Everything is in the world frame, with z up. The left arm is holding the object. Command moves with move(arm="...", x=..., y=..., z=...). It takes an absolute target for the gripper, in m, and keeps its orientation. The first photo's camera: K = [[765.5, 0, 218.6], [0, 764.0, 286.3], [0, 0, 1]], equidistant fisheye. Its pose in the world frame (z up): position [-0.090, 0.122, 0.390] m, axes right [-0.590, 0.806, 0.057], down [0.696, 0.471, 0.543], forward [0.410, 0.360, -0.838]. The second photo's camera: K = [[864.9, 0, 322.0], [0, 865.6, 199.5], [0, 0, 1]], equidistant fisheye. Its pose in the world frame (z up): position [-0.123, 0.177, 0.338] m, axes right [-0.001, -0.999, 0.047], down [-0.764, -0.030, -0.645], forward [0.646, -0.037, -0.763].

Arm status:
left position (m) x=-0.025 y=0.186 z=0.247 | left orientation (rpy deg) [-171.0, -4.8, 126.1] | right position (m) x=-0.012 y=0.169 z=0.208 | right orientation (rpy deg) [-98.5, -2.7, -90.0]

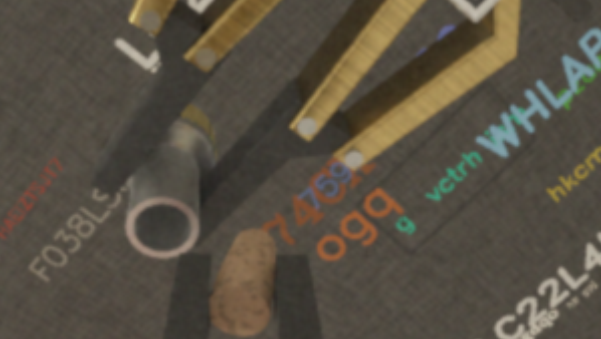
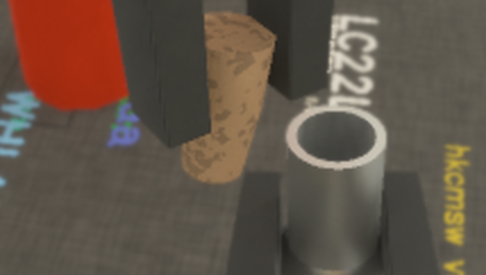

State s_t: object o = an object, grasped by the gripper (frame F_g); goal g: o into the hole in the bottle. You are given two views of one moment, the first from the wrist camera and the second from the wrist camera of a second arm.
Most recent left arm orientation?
[-171.0, -4.8, 126.1]
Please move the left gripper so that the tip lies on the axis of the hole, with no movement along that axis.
move(arm="left", x=-0.016, y=0.166, z=0.247)
